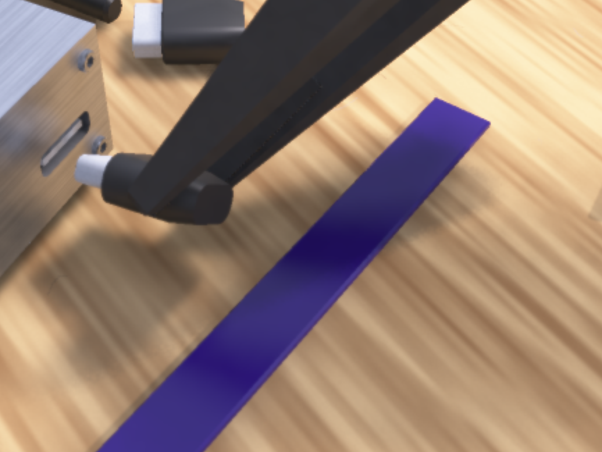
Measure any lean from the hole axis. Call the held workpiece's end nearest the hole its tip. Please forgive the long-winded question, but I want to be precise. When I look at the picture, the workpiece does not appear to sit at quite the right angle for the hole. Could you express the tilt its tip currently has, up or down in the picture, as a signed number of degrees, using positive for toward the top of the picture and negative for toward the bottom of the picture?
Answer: -3°

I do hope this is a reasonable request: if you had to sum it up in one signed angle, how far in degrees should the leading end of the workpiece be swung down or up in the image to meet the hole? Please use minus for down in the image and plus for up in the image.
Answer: +3°

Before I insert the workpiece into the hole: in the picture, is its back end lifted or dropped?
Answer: Lifted

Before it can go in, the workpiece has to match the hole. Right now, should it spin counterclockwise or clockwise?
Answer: counterclockwise

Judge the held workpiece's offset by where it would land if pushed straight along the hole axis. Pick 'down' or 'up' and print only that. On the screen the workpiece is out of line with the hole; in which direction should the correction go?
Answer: up

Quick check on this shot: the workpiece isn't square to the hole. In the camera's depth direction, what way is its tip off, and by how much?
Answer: Away from the camera, 5°

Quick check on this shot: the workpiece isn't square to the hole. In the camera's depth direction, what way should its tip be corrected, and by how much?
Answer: Toward the camera, 5°

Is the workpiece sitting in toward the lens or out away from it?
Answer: out
